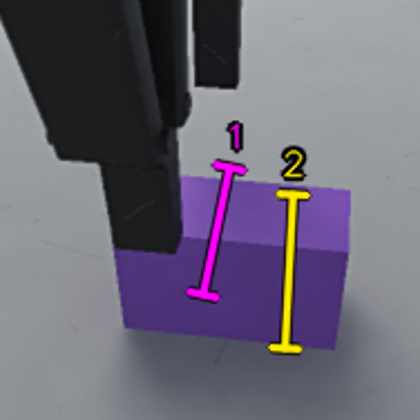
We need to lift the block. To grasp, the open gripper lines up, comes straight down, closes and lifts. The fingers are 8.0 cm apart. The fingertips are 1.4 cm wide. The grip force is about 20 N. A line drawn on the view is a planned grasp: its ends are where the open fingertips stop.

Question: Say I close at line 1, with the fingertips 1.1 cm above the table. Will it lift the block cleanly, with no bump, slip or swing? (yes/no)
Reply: no
